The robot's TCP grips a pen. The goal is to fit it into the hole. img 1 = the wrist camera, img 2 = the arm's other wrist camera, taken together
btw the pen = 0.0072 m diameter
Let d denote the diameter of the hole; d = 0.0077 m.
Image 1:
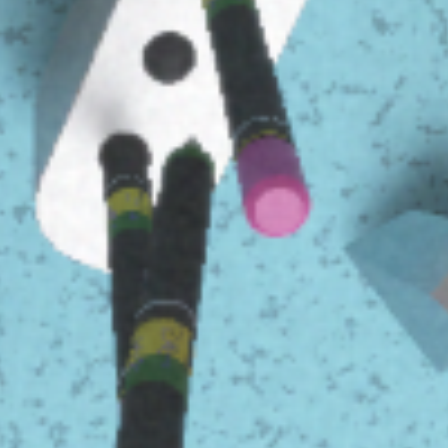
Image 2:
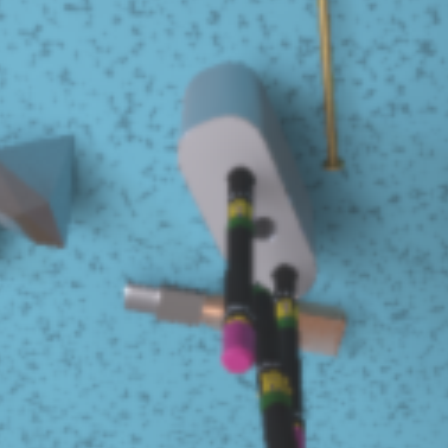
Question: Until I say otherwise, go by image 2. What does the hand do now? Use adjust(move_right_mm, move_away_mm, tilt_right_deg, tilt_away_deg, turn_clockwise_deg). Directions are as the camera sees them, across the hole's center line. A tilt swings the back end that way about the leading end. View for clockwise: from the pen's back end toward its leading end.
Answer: adjust(1.8, -0.7, -3, 7, 0)
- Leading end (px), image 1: (193, 136)
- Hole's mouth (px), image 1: (169, 58)
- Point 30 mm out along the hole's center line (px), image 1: (181, 137)
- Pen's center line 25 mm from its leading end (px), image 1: (181, 221)
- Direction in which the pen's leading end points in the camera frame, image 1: [0.09, -0.60, 0.80]
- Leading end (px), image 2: (257, 282)
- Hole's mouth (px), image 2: (263, 229)
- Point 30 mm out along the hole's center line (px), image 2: (264, 284)
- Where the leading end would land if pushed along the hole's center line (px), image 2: (257, 231)
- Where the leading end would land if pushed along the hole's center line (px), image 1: (181, 63)
